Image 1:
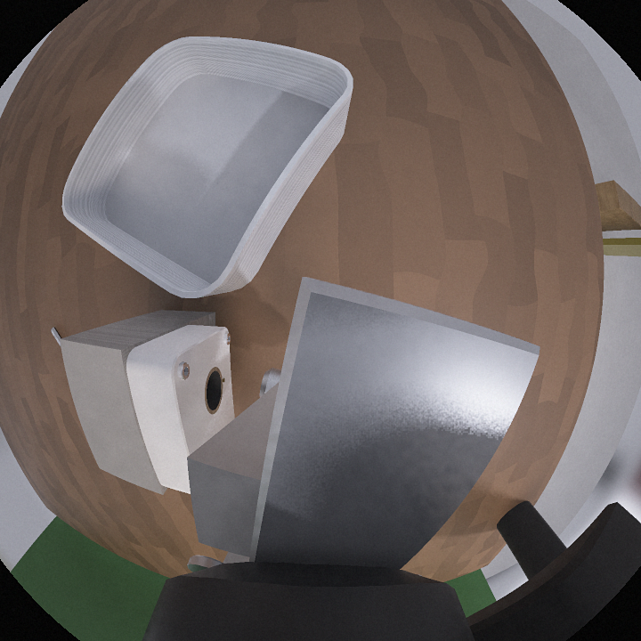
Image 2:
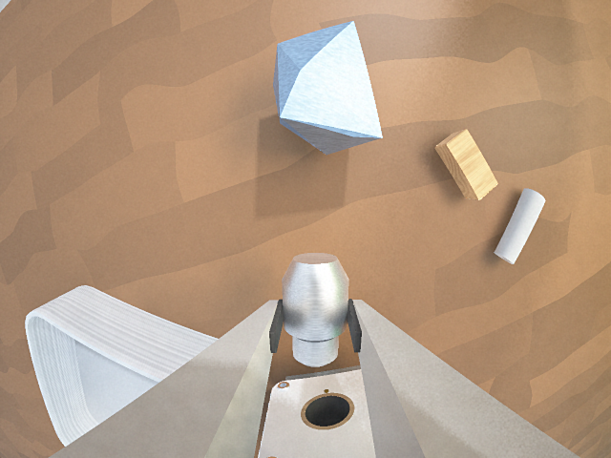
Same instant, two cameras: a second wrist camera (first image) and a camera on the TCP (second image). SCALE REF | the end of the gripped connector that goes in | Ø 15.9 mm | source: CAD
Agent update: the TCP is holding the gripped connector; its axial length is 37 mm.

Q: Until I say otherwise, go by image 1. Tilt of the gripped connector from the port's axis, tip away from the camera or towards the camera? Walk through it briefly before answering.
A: If it were straight, the gripped connector would be seen about 79° from end-on
It's seen about 83° from end-on
Its back end leans 83 - 79 = 4° away from the camera, so its tip points towards the camera
Final answer: towards
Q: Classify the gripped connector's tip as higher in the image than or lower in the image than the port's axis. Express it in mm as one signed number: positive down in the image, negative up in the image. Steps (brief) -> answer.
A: Tip at [262, 384], port at [214, 390]
Gap along the axis ≈ 18.9 mm
Pushed straight in, it lands at [221, 380]
Its miss has a component of 11.2 px up in the image
Scale that way ≈ 2.34 px/mm
Offset = 11.2 / 2.34 = 4.8 mm
Final answer: -4.8
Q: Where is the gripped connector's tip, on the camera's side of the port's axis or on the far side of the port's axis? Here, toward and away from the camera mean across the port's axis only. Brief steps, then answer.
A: Image 1: tip at [262, 384], port at [214, 390]
Image 2: tip at [315, 358], port at [327, 410]
Let g be the gap along the axis, d the offset away from image 1's camera, and s the offset downward in image 1
s ≈ -4.8 mm
In image 1 it looks 20.2 mm out along the axis: 0.93 g + 0.38 d + 0.01 s = 20.2
In image 2 it looks 0.2 mm across the axis (right is positive): 0.56 d + 0.83 s = 0.2
Solving: g = 18.7 mm, d = 7.5 mm
Final answer: far side
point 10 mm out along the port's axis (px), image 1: [237, 393]
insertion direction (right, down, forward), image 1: [-1.00, -0.05, -0.03]
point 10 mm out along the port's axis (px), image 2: [322, 391]
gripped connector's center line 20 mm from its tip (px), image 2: [315, 308]
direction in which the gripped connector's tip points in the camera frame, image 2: [0.01, 0.99, 0.16]
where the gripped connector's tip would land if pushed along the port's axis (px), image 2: [324, 395]
